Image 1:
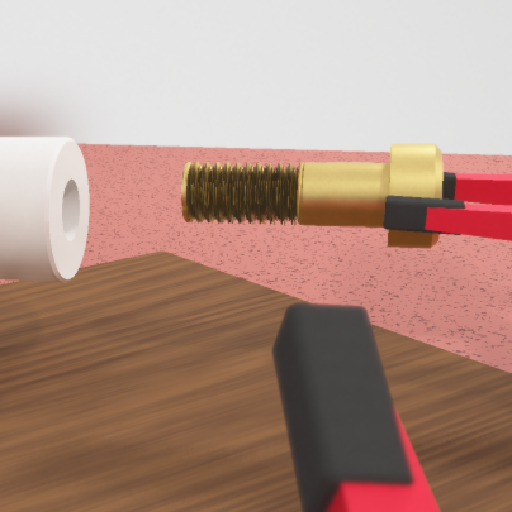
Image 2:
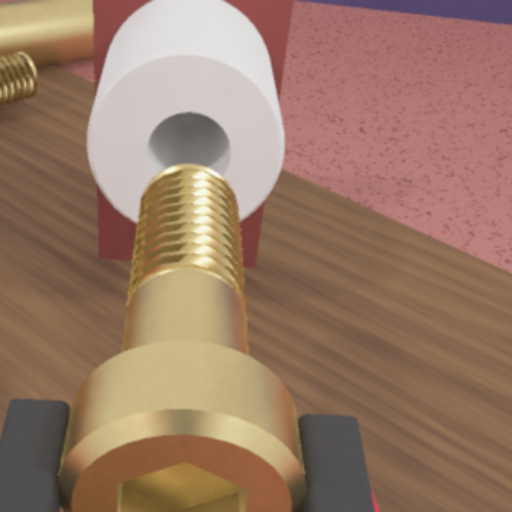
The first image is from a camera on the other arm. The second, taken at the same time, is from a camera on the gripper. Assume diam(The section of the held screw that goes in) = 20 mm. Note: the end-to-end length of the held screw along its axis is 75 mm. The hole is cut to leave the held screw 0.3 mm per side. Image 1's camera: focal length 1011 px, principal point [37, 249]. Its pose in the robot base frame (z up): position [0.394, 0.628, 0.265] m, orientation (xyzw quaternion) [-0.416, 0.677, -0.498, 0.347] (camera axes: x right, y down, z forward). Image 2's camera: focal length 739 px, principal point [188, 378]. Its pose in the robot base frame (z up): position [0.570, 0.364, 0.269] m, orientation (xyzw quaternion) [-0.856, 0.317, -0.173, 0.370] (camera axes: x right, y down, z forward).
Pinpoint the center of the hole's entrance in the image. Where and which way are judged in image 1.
[71, 210]

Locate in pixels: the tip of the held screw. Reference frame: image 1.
[186, 192]

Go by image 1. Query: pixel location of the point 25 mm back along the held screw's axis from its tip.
[266, 193]

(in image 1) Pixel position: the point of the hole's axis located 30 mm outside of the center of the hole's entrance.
[160, 211]

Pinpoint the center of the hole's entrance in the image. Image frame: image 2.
[188, 153]

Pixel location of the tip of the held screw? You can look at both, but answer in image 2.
[188, 208]

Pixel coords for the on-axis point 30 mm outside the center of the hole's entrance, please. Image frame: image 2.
[187, 215]

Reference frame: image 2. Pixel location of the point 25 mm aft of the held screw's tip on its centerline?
[187, 279]

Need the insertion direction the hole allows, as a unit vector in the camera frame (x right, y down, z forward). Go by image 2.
[0.01, -0.67, 0.74]

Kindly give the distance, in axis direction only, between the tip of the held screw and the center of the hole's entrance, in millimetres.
38.5

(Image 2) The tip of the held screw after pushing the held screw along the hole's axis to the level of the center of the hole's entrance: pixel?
[190, 127]

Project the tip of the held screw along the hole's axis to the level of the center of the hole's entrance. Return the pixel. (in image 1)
[70, 190]

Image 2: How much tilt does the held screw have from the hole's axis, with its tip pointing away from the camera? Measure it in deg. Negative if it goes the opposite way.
0

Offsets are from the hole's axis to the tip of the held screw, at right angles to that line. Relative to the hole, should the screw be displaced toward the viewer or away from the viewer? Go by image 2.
Away from the viewer

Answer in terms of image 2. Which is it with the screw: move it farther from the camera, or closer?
Move it farther from the camera, 6.6 mm.

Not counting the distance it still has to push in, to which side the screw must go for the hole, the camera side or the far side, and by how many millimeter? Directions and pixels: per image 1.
To the far side, 1.5 mm.

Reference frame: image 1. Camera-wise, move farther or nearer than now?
Farther
